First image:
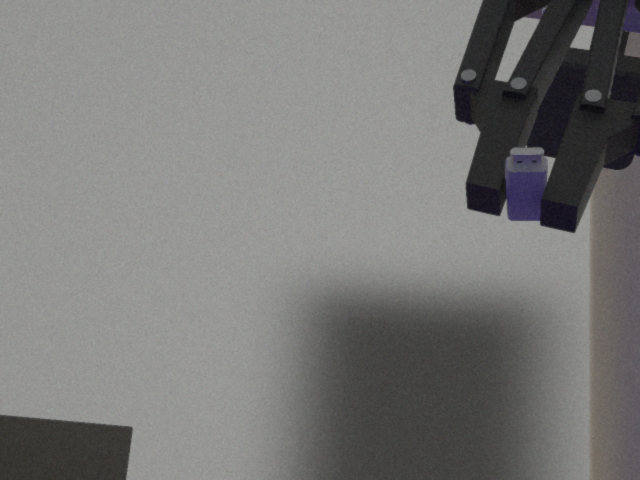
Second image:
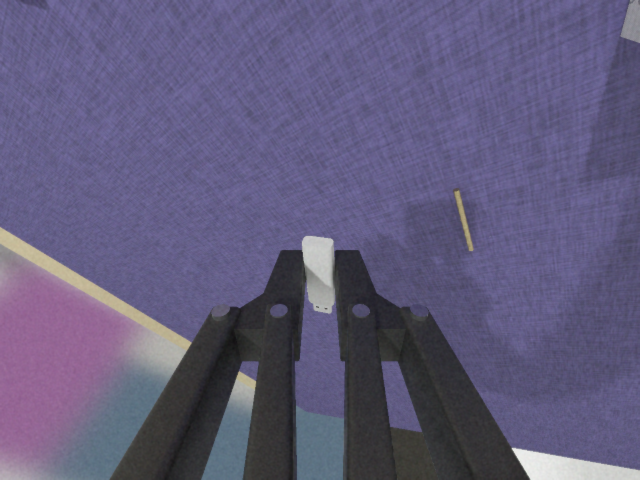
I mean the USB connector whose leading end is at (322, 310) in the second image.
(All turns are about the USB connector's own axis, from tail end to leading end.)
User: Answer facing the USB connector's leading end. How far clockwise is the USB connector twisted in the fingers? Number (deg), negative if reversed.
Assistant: -15
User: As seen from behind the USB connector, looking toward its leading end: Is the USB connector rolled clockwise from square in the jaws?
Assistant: yes
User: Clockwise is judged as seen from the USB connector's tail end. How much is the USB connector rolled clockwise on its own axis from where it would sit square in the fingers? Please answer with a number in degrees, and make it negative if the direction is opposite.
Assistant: 15
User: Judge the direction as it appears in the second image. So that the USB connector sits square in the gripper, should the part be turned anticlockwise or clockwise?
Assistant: anticlockwise
